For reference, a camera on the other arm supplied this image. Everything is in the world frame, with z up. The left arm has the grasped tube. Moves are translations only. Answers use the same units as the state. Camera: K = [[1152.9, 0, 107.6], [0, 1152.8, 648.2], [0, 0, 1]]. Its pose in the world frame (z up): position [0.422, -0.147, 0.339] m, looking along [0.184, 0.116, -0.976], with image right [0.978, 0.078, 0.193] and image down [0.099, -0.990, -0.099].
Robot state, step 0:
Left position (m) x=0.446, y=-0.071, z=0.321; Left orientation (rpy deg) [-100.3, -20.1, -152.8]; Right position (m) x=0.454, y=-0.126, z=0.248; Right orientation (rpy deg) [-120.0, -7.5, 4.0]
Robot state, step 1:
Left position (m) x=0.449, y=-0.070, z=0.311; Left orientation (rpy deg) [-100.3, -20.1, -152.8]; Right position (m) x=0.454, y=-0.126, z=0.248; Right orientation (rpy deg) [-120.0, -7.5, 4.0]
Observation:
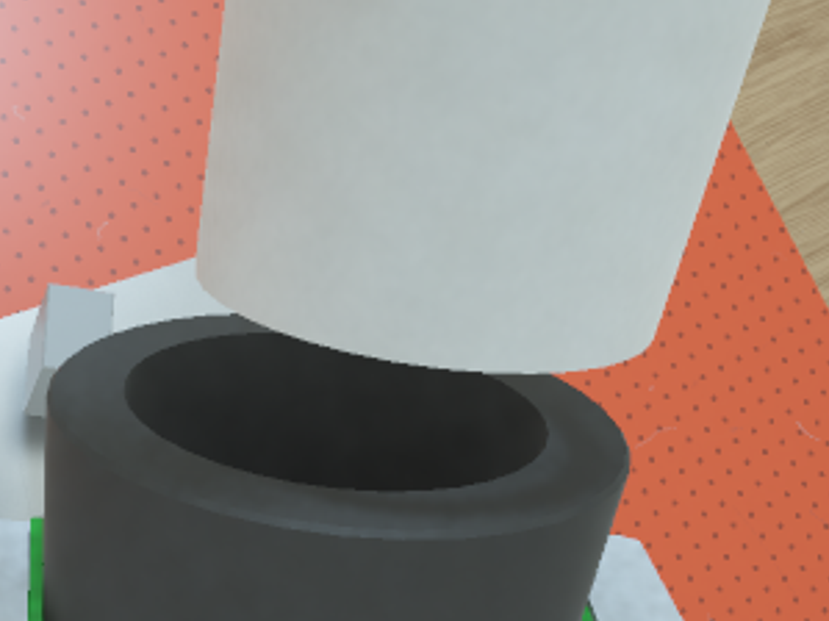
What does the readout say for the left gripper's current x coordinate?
0.449 m

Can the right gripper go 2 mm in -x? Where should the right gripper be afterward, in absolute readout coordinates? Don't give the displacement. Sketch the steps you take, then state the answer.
Now at x=0.454, y=-0.126, z=0.248
Move by x=-0.002, y=0.000, z=0.000
x: 0.454 - 0.002 = 0.452
y: -0.126 + 0.000 = -0.126
z: 0.248 + 0.000 = 0.248
=> x=0.452, y=-0.126, z=0.248

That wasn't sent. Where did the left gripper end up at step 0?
x=0.446, y=-0.071, z=0.321

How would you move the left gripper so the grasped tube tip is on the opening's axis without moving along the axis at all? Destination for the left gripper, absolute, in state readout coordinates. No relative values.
x=0.446, y=-0.067, z=0.307
